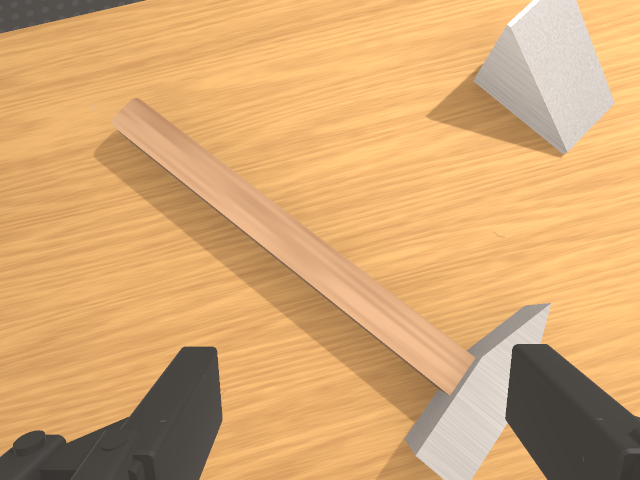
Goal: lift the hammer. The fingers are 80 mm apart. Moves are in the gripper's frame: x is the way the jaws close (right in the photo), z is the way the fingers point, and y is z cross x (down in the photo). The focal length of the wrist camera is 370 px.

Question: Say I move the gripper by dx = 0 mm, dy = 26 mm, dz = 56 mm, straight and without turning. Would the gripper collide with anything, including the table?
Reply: Yes.
